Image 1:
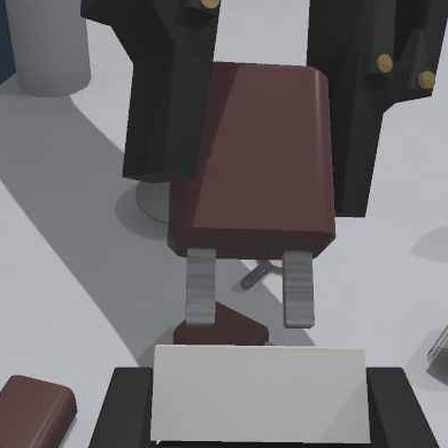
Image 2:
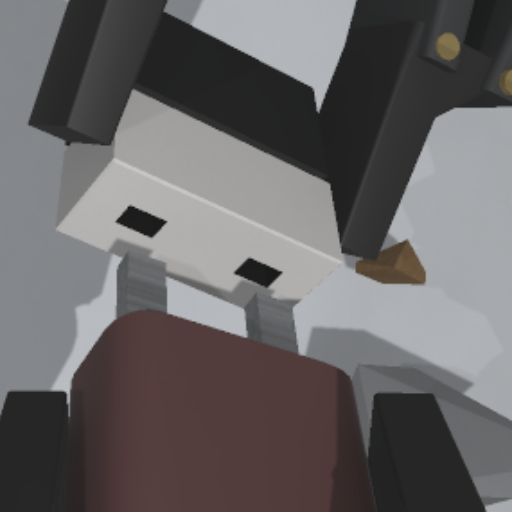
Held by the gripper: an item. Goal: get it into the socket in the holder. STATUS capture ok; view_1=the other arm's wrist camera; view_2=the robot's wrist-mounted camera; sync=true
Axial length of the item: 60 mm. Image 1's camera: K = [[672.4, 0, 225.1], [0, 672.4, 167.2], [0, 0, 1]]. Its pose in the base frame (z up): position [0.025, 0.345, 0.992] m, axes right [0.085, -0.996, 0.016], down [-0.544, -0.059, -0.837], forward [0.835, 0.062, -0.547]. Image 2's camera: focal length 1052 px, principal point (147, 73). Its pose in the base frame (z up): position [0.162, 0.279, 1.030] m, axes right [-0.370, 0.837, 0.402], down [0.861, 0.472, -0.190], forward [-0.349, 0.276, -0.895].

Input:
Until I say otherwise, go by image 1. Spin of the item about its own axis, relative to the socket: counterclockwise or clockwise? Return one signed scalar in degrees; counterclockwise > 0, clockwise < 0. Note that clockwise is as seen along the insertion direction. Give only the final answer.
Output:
6.0
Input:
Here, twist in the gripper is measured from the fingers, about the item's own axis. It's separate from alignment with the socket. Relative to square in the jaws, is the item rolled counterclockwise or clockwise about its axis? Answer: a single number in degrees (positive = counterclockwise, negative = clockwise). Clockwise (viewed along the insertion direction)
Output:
-26.2
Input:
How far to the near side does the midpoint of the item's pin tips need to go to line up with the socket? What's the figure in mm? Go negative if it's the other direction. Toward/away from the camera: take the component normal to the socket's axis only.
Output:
1
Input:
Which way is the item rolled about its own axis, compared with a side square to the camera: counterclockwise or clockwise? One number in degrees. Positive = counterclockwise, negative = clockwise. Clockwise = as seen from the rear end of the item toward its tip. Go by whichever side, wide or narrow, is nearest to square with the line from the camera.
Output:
7.2
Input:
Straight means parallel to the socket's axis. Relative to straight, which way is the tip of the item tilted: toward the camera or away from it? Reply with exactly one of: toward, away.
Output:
away
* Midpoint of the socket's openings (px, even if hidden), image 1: (258, 350)
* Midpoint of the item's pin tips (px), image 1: (249, 326)
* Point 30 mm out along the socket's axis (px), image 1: (257, 217)
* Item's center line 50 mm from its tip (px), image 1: (248, 119)
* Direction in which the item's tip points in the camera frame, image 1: [-0.01, 0.94, -0.34]
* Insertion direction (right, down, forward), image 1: [-0.01, 0.93, -0.37]
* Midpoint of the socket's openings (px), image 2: (200, 247)
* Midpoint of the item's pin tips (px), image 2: (205, 282)
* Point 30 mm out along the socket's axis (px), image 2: (206, 414)
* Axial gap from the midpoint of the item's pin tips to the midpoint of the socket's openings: 5 mm
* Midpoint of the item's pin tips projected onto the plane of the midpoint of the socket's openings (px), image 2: (204, 257)
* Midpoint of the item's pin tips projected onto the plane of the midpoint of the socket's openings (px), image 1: (249, 351)
